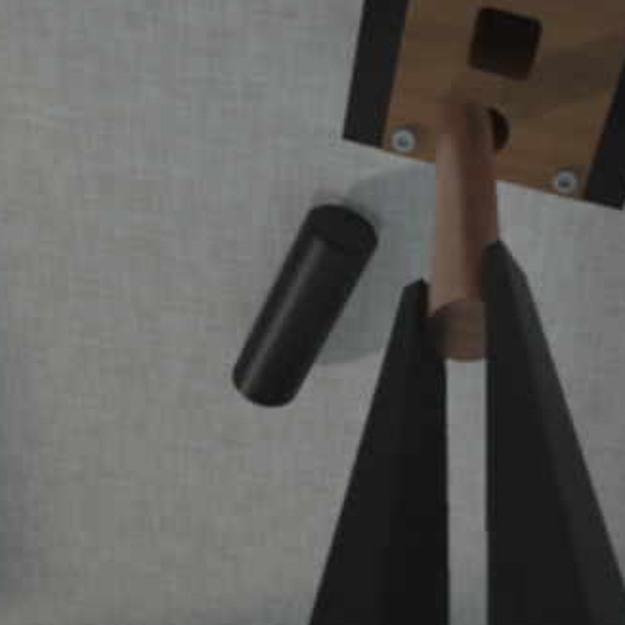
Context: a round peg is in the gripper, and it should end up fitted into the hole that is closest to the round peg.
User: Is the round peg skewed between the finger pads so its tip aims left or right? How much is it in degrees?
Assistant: 0°
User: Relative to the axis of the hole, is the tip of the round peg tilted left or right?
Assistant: Left
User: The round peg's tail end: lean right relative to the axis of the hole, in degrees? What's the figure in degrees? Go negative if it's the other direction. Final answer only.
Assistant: 9
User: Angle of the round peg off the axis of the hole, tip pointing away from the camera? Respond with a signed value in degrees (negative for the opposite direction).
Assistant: -1
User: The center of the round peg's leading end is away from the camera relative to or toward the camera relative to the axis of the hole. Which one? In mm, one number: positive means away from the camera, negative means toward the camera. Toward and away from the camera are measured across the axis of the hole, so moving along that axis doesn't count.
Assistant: -3
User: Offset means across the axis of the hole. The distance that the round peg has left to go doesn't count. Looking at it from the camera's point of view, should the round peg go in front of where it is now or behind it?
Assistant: behind
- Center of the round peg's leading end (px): (464, 123)
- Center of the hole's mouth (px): (482, 131)
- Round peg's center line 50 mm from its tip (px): (465, 237)
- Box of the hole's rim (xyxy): [456, 106, 509, 155]
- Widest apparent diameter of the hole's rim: 54 px
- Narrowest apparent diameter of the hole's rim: 49 px
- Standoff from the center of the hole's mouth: 7 mm
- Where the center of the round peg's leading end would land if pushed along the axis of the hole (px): (468, 113)
